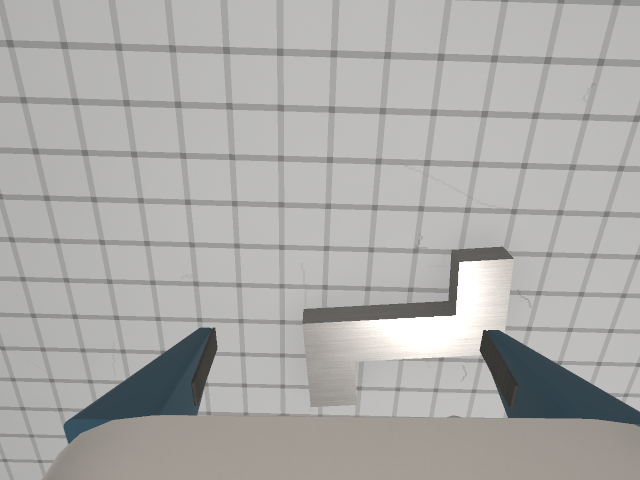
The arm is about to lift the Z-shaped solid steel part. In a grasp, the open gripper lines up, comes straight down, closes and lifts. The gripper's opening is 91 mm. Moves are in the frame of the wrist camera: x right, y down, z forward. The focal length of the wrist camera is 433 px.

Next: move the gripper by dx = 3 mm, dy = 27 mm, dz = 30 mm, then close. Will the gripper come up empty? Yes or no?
Yes
